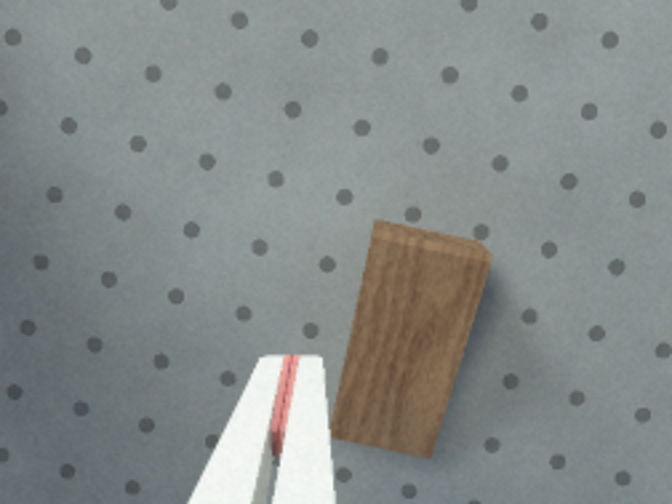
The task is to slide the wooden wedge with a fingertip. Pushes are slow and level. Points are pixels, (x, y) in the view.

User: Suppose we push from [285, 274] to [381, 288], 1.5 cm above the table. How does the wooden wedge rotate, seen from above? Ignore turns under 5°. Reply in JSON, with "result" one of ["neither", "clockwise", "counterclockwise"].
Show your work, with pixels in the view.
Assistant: In the view, it goes mostly right.
The center of mass is at [410, 317]. Projected to the push's height, it's at [411, 322].
The push's line passes above the center of mass.
Pushing right, above the center of mass, turns it clockwise.
Answer: {"result": "clockwise"}
